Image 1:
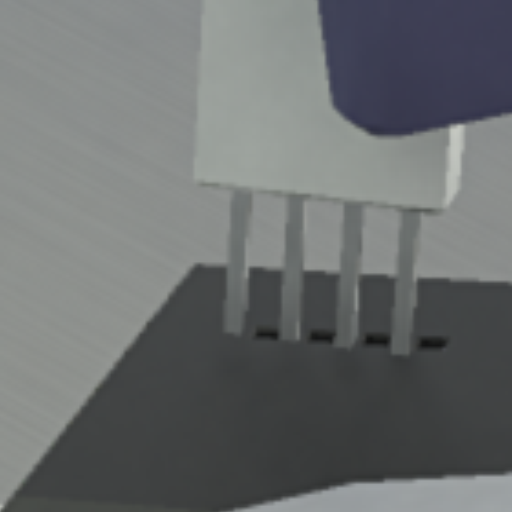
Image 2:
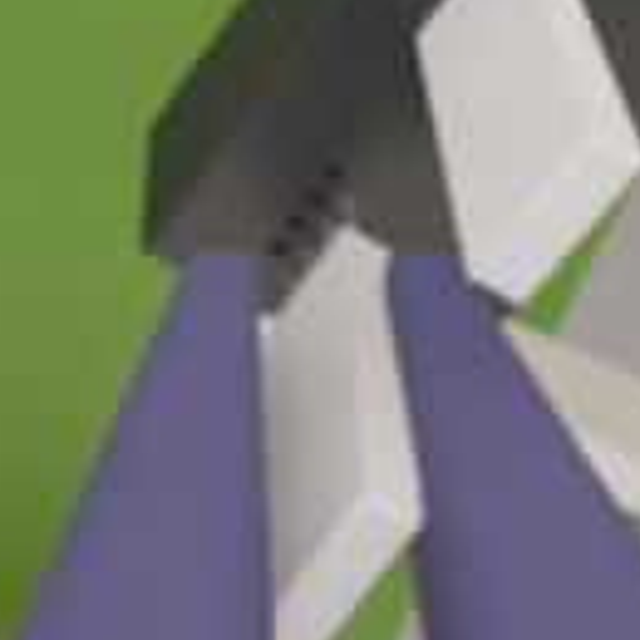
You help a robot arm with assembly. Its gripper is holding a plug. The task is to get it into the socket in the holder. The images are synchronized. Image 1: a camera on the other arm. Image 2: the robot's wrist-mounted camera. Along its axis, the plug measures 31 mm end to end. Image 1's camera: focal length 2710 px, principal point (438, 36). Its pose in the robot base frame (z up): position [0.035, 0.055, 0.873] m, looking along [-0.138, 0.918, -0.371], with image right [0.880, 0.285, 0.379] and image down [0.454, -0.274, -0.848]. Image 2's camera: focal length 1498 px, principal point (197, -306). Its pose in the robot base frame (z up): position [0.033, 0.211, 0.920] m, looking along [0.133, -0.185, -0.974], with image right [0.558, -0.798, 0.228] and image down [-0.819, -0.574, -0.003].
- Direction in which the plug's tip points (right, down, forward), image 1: [-0.07, 0.97, 0.22]
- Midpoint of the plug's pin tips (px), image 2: (319, 237)
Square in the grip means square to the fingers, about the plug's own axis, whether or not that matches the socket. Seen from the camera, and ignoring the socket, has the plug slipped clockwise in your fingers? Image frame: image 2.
Yes
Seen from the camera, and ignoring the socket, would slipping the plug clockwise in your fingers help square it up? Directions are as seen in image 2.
No
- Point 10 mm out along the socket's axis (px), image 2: (313, 310)
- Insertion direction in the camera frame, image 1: [0.02, 0.96, 0.28]
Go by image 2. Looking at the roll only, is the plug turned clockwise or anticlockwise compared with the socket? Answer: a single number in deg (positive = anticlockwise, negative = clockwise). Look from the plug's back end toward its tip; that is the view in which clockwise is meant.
1
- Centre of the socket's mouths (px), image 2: (306, 212)
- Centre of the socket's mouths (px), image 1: (348, 337)
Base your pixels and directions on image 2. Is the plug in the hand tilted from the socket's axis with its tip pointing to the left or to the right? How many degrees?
Right, 1 degree
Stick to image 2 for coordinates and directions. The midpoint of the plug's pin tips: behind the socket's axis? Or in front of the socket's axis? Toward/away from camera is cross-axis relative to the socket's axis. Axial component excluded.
Behind
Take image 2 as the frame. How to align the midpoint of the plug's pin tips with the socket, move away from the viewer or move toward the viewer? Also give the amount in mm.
Toward, 1.9 mm
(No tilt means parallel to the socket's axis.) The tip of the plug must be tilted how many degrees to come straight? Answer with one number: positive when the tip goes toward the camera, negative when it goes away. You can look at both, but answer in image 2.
+6°
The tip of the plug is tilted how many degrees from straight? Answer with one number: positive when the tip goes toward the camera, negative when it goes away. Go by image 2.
-6°
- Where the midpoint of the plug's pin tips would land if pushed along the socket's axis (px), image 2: (318, 232)
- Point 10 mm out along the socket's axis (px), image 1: (342, 127)
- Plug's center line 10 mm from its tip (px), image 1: (330, 124)
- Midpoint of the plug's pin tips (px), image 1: (317, 341)
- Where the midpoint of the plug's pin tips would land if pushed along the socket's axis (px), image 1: (317, 351)
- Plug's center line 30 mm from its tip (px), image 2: (335, 562)
